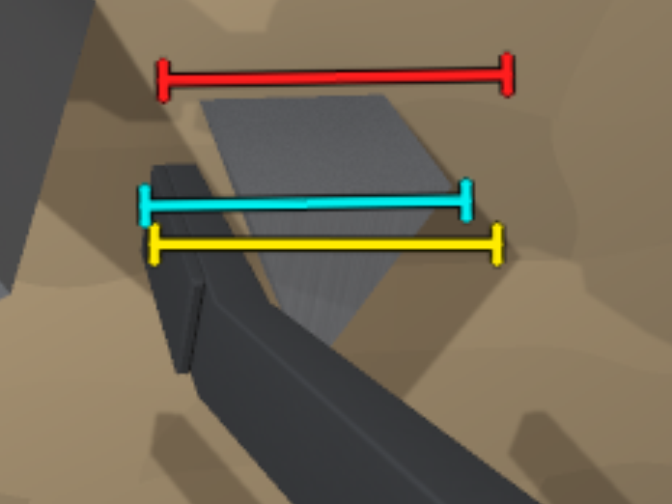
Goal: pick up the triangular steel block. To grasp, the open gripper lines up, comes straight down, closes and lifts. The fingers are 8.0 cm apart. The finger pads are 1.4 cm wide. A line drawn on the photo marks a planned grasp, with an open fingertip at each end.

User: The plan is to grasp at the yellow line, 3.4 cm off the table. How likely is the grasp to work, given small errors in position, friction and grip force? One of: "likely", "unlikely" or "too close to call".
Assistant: likely
